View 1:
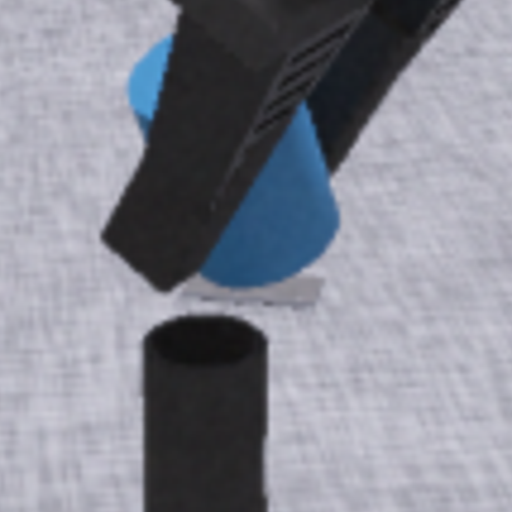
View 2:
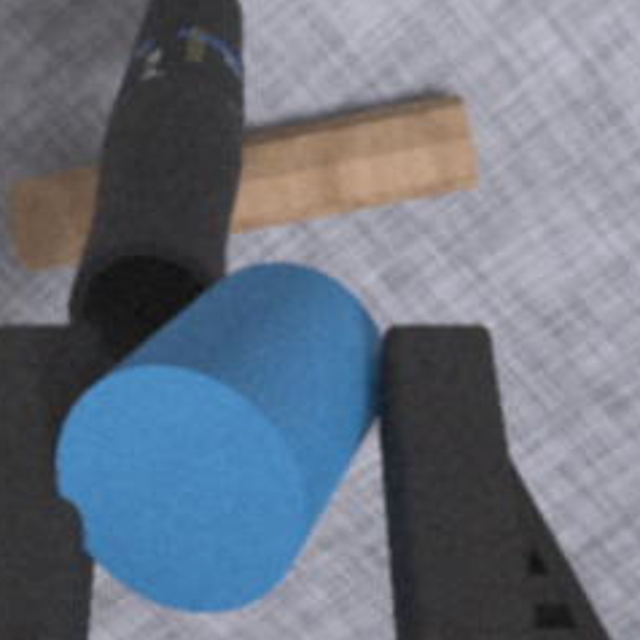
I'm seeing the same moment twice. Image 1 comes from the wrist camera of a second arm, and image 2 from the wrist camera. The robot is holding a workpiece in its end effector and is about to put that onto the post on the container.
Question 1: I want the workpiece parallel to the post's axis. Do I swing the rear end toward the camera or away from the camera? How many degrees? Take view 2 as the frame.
Away, 6 degrees

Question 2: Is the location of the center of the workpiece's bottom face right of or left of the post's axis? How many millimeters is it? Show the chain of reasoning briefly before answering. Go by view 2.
Leading end at (286, 361), post at (146, 314)
Gap along the axis ≈ 9.3 mm
Pushed straight on, it lands at (283, 317)
Its miss has a component of 137.6 px right
Scale that way ≈ 9.27 px/mm
Offset = 137.6 / 9.27 = 14.8 mm
=> Right, 14.8 mm

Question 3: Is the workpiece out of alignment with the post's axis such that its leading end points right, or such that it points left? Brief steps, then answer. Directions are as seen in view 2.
Leading end at (286, 361)
20 mm back along its center line: (214, 446)
If it were straight, that would be at (295, 480)
The difference has a component of 82.1 px left
At about 11.81 px/mm, that's 82.1 / 11.81 = 7.0 mm
Its rear end leans asin(7.0 / 20) = 20° that way, so its leading end points right
=> Right
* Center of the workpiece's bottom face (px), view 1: (265, 237)
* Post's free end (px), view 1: (204, 341)
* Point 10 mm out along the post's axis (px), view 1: (204, 273)
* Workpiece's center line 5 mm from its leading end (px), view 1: (255, 208)
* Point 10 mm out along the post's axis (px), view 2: (138, 361)
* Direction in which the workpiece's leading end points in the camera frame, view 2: [0.34, -0.23, 0.91]
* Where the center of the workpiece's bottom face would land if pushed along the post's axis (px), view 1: (264, 298)

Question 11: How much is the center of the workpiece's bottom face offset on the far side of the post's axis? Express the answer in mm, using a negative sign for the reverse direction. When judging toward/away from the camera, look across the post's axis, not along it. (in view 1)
12.5

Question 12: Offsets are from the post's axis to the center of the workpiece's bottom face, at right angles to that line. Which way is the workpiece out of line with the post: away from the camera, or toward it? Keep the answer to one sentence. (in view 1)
It is out of line away from the camera.

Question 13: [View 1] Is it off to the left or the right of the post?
right

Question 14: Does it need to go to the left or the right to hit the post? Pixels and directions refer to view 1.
left
